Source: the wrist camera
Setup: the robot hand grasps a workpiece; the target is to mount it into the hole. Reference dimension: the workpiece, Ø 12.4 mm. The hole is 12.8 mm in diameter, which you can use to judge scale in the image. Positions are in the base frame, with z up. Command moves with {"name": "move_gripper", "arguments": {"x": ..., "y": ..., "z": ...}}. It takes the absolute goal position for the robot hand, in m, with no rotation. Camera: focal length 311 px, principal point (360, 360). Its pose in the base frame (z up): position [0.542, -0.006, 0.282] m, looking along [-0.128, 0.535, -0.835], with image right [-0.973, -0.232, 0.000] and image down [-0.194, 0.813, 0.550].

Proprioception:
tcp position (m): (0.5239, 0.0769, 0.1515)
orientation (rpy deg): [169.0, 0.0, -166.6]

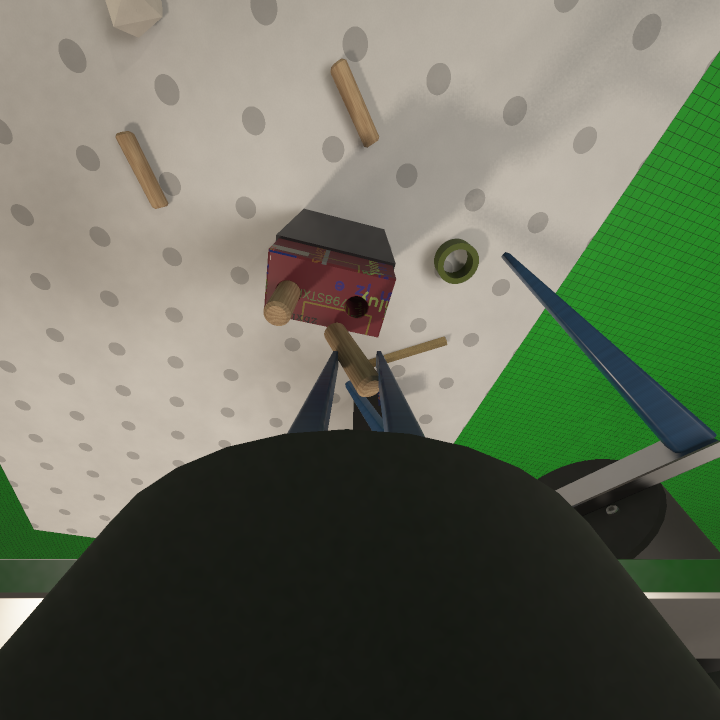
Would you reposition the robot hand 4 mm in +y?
{"name": "move_gripper", "arguments": {"x": 0.5239, "y": 0.0809, "z": 0.1515}}
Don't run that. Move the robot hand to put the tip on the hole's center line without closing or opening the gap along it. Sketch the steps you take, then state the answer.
Now at (0.5239, 0.0769, 0.1515)
Move by (-0.0092, -0.0147, 0.0000)
x: 0.5239 - 0.0092 = 0.5147
y: 0.0769 - 0.0147 = 0.0622
z: 0.1515 + 0.0000 = 0.1515
Answer: {"name": "move_gripper", "arguments": {"x": 0.5147, "y": 0.0622, "z": 0.1515}}
